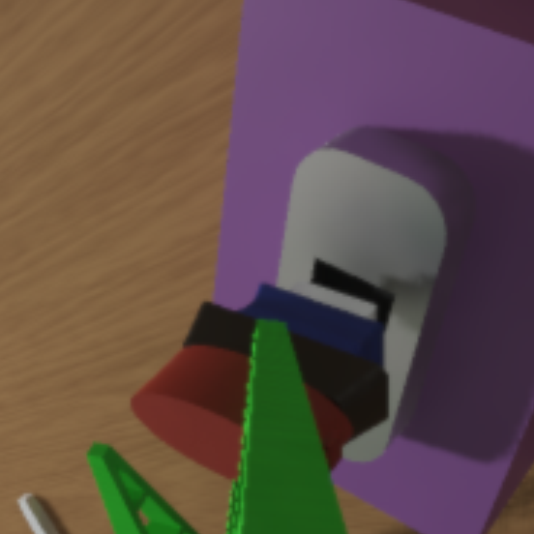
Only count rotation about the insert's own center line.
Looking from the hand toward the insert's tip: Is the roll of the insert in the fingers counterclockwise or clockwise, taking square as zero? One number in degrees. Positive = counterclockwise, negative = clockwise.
10
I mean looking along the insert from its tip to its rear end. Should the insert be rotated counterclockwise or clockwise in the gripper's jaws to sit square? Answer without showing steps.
counterclockwise
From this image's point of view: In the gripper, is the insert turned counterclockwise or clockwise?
counterclockwise
